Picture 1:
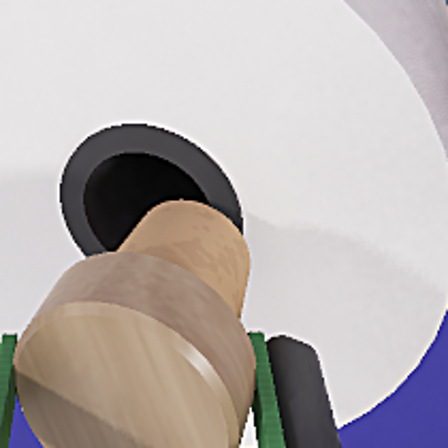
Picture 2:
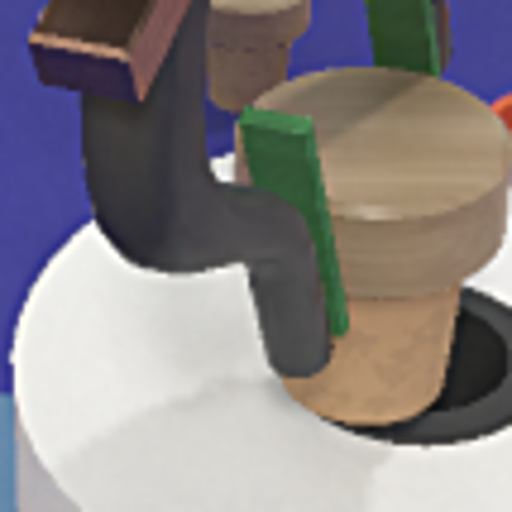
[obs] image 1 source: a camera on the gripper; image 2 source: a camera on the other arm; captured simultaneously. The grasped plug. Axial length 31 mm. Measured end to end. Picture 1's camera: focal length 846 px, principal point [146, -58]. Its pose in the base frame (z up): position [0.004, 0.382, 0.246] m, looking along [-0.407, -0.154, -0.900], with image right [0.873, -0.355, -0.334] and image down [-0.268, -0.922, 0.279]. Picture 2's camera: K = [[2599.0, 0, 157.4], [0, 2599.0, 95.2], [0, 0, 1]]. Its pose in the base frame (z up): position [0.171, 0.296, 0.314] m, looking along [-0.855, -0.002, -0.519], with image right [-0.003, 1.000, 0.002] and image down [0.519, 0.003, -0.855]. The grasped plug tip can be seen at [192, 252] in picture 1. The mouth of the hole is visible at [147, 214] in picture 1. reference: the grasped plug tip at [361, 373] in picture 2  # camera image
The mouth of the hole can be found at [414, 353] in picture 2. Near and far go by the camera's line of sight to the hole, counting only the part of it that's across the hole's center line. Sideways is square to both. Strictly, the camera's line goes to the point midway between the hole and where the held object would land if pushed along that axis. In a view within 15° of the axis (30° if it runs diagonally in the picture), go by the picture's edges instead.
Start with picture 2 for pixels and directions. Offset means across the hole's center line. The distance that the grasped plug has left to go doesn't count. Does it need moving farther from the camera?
Yes.

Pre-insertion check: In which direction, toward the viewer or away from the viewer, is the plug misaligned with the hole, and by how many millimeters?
Toward the viewer, 6.5 mm

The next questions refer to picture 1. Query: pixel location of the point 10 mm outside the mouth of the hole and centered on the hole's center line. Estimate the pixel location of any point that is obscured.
[123, 254]

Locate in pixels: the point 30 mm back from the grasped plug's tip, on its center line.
[119, 408]

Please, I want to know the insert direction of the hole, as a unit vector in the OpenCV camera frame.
[0.33, -0.28, 0.90]

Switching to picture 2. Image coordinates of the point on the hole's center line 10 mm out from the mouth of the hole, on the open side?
[419, 278]

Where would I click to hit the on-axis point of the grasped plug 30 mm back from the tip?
[373, 137]

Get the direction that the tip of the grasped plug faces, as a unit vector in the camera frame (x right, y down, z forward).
[0.00, 0.86, 0.52]

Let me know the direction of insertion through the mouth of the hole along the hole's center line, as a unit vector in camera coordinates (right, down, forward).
[0.00, 0.85, 0.52]

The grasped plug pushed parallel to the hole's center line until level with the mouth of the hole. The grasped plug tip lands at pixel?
[360, 385]

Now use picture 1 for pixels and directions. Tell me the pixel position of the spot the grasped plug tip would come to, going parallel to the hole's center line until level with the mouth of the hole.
[195, 245]

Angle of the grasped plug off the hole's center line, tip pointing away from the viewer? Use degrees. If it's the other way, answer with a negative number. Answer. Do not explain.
0

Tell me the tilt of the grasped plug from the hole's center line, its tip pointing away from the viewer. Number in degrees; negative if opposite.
0
